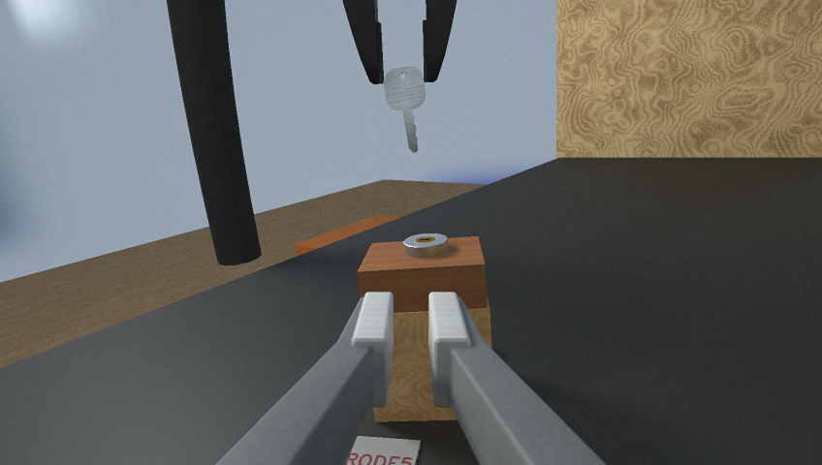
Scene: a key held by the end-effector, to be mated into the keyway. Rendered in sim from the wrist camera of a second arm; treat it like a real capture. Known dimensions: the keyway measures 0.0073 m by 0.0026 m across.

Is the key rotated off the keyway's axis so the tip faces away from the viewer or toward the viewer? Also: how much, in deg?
3° toward
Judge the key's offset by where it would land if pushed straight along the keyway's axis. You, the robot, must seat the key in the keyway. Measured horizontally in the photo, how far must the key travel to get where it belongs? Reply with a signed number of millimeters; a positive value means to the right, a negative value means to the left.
+1 mm
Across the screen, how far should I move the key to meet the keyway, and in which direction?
1 mm to the right
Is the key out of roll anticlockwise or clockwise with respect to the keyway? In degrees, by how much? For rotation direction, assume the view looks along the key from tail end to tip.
Unclear from this view: probably between 35° clockwise and 8° anticlockwise. I'd look again from closer, or from another side.
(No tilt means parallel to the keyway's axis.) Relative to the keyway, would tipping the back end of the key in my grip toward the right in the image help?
Yes
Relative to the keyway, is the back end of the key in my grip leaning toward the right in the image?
No
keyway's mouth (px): (425, 239)
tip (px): (415, 152)
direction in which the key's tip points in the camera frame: [0.17, 0.96, 0.22]
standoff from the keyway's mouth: 57 mm
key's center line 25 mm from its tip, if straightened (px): (411, 111)
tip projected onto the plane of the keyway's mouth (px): (423, 237)
